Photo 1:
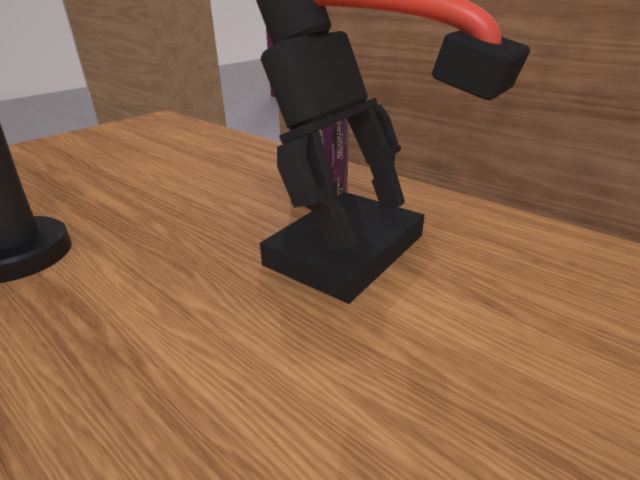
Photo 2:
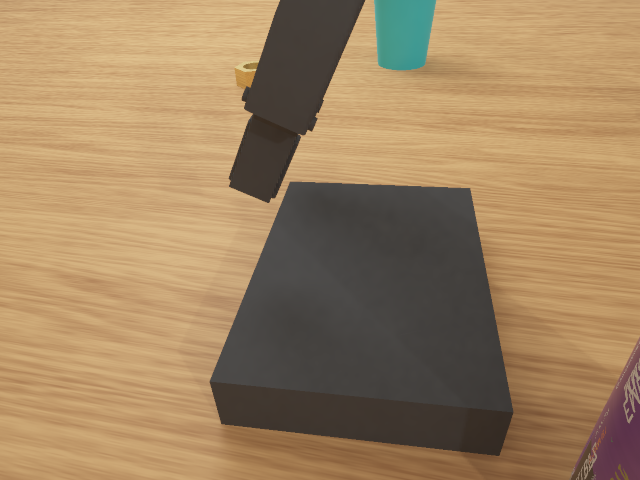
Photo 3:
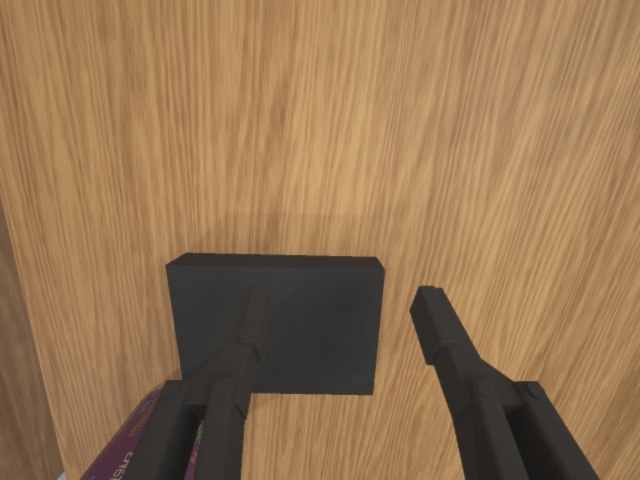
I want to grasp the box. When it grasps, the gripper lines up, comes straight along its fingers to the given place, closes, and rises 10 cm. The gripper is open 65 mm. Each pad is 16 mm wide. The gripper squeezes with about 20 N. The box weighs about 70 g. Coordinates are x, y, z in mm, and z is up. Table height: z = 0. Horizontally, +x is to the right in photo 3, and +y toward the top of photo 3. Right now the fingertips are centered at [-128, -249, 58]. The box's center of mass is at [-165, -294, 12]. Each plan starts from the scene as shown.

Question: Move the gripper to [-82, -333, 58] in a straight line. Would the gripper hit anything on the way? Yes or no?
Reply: No

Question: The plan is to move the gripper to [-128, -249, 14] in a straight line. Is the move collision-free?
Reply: No
